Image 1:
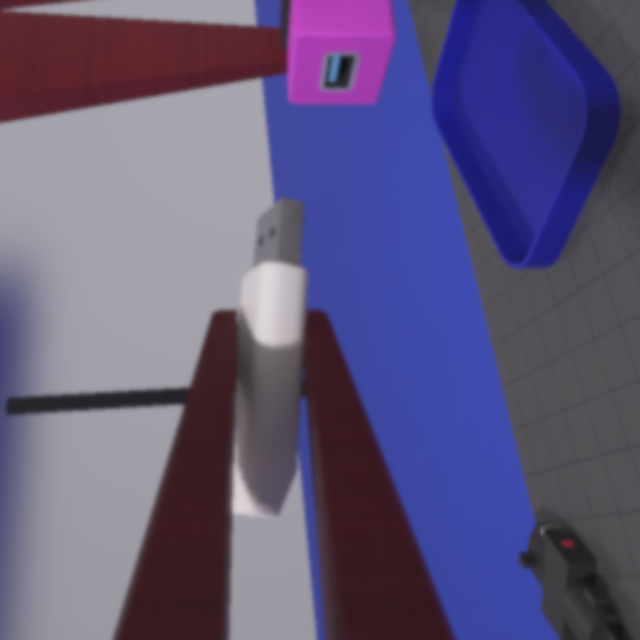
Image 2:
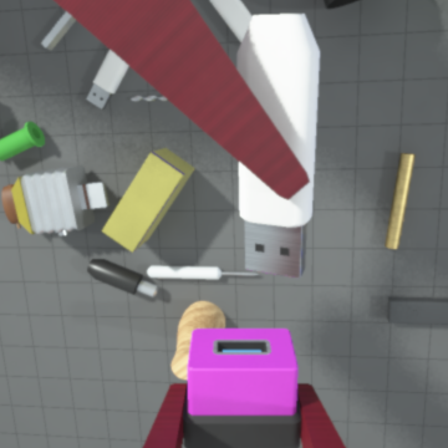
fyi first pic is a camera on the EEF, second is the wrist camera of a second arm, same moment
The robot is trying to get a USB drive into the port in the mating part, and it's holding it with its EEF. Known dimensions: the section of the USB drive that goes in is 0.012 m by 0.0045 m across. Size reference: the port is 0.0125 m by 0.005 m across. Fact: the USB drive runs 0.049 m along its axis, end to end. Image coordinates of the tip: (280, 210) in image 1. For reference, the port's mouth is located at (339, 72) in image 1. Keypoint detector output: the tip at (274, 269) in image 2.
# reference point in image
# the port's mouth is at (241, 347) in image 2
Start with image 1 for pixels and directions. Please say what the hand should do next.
Tilt the USB drive's rear end 5° right, pivoting on its tip. Turn it 22° counterclockwise, as seen from its rear end. Move the USB drive 12.3 mm right and 5.4 mm to the near side. Then push it straight in.
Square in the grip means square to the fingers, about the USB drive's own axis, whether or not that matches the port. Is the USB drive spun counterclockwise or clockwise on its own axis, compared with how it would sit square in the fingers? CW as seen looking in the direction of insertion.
clockwise
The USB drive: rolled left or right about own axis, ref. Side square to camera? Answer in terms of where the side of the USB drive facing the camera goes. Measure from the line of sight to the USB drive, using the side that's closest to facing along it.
right
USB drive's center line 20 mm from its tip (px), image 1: (271, 319)
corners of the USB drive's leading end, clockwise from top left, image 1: (257, 217), (282, 196), (305, 201), (278, 223)
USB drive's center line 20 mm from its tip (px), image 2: (276, 178)
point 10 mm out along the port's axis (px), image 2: (242, 311)
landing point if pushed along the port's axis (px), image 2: (271, 375)
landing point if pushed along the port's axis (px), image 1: (278, 88)
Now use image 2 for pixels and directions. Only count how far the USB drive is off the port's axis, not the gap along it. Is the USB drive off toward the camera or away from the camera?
toward the camera
